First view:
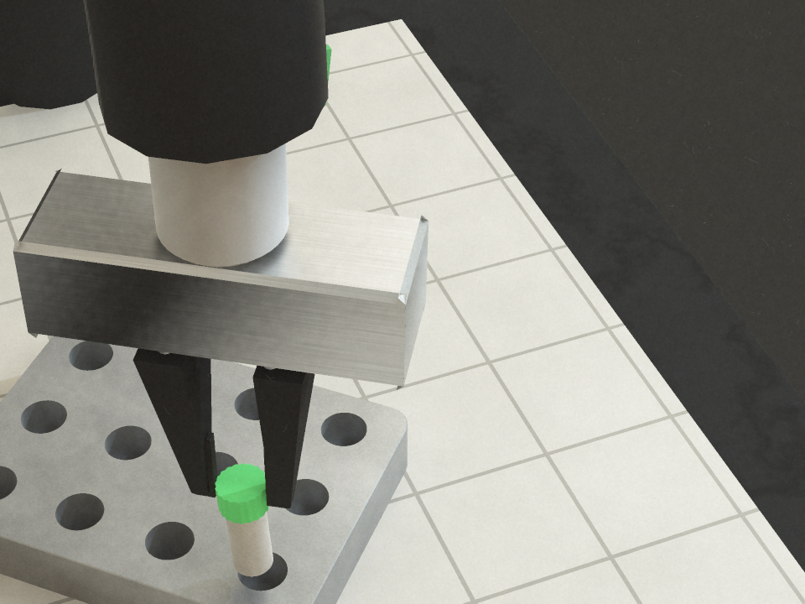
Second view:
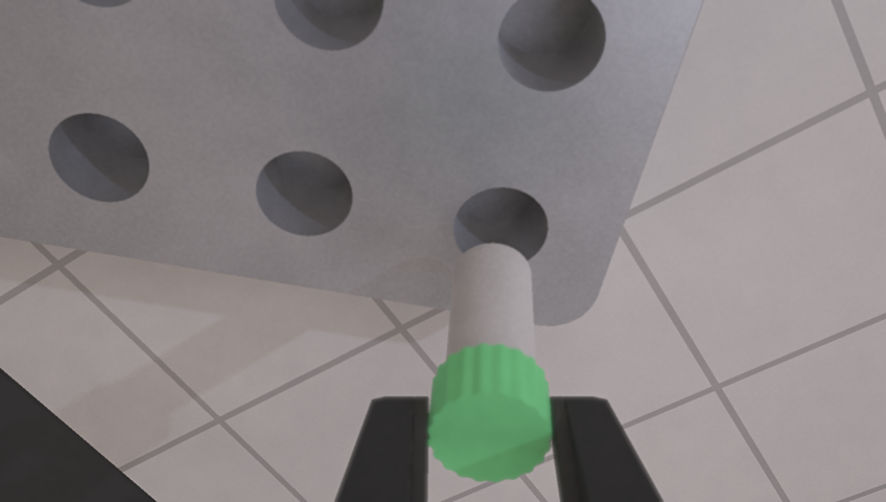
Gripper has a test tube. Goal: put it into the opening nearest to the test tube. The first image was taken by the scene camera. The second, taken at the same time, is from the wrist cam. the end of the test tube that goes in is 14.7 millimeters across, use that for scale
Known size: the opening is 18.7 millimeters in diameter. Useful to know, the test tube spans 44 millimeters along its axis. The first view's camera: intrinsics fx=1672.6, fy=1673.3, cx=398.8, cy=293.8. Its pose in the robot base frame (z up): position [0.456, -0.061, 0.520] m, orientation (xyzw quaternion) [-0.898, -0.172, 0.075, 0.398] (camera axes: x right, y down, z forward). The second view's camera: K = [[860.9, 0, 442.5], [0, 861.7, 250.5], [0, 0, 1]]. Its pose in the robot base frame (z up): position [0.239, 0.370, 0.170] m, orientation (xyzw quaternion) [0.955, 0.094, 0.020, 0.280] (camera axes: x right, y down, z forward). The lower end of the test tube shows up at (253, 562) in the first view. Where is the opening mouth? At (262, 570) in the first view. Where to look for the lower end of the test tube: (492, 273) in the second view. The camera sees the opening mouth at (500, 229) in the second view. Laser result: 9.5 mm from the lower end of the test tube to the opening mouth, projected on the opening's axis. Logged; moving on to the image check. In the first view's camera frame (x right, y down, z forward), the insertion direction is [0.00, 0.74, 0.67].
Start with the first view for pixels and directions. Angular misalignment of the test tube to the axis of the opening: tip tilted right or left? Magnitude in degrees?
Right, 2 degrees
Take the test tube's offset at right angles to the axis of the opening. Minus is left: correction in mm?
3 mm
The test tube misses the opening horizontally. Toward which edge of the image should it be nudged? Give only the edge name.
right
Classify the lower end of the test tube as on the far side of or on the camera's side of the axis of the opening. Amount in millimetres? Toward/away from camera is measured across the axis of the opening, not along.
Camera's side, 3 mm
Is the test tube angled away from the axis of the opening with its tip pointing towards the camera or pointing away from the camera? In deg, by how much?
Towards, 1 degree
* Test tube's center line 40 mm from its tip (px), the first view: (242, 489)
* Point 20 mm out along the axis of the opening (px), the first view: (259, 536)
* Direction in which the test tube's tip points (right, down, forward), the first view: [0.04, 0.74, 0.67]
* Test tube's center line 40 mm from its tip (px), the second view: (489, 422)
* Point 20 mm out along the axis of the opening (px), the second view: (505, 287)
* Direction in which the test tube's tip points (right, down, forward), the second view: [0.06, -0.54, 0.84]
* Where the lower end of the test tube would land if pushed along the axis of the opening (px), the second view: (490, 246)
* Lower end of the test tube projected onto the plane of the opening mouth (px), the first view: (255, 578)
